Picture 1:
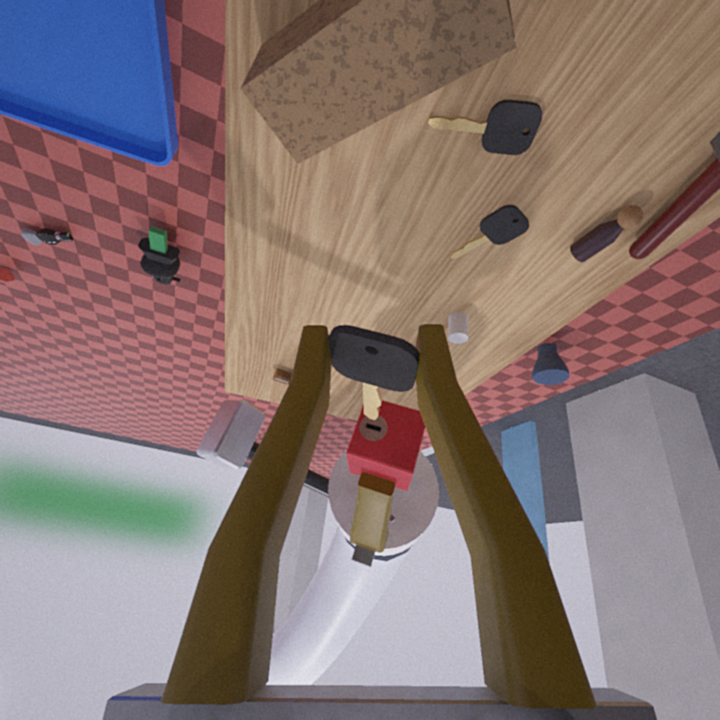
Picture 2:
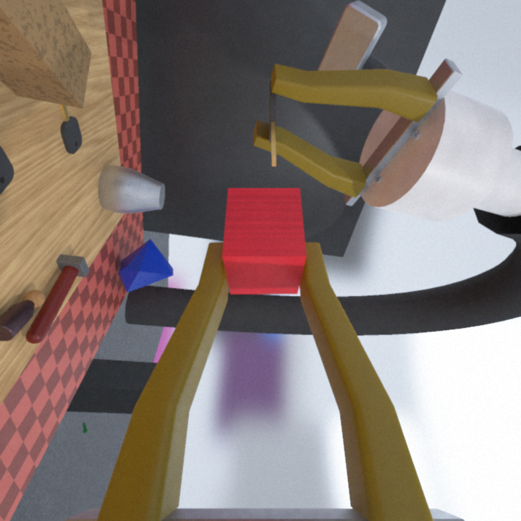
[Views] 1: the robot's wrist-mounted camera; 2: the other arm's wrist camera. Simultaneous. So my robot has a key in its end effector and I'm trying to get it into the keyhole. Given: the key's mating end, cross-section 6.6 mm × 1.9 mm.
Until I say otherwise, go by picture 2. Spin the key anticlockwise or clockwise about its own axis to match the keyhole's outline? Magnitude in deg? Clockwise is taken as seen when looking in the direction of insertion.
0°

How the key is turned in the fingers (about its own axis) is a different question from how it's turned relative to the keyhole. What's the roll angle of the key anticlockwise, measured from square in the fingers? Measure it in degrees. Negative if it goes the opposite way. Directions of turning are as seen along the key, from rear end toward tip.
-18

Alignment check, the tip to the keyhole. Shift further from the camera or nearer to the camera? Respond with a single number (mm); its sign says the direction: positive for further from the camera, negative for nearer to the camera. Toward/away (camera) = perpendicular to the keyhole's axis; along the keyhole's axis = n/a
-1.5

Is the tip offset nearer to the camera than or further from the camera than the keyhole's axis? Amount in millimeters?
further, 1.5 mm

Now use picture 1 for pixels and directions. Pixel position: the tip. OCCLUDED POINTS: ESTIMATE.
(373, 416)

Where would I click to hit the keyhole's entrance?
(373, 427)

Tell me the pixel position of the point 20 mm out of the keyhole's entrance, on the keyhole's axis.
(373, 409)

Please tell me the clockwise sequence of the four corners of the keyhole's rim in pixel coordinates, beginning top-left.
(366, 422), (381, 427), (380, 432), (365, 427)

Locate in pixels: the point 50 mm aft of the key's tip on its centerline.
(373, 348)

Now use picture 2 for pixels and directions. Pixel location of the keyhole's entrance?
(263, 200)

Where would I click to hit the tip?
(273, 164)

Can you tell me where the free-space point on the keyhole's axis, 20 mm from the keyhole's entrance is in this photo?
(263, 169)

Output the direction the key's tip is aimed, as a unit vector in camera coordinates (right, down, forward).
[0.00, 0.85, -0.53]

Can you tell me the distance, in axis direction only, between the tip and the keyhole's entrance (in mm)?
24.7 mm

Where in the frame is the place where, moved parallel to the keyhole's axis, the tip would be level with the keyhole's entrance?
(275, 202)

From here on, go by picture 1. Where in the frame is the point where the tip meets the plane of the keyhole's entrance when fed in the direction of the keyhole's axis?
(373, 438)
